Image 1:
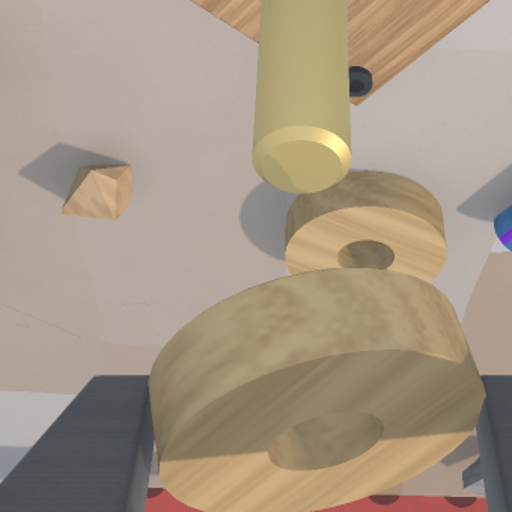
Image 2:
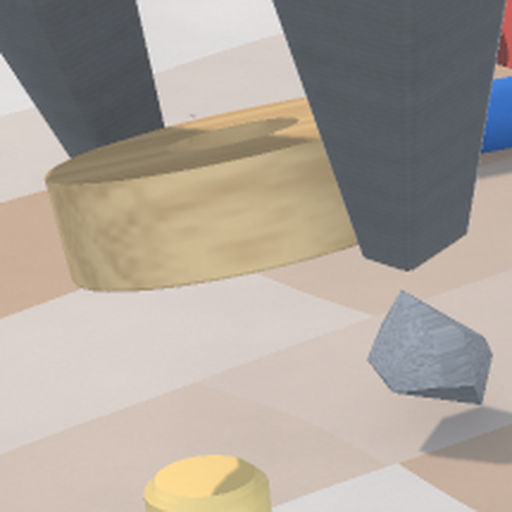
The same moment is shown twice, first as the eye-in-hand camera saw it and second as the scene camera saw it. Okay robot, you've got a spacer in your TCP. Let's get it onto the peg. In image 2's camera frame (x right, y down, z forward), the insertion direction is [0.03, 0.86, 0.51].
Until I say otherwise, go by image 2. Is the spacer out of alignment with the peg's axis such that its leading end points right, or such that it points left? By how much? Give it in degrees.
Right, 8 degrees

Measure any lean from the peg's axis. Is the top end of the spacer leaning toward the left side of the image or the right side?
Left side

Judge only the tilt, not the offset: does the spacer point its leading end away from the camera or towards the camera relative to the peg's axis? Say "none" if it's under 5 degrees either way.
Towards

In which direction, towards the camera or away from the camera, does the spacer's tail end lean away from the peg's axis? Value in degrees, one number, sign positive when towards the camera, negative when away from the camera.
-11

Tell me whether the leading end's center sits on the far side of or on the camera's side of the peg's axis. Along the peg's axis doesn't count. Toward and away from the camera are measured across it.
Far side

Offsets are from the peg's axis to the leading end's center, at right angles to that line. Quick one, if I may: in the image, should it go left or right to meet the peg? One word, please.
left
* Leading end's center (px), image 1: [306, 362]
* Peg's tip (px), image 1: [301, 167]
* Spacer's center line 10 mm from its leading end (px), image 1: [326, 441]
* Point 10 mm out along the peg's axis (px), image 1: [300, 233]
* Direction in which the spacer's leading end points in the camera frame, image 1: [-0.23, -0.74, 0.64]
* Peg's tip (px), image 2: [205, 475]
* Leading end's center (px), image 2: [258, 239]
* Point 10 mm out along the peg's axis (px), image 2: [193, 379]
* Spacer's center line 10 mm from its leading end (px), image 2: [232, 135]
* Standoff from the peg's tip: 2.1 cm
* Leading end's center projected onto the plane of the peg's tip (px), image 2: [279, 441]
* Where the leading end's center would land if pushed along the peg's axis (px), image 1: [307, 219]
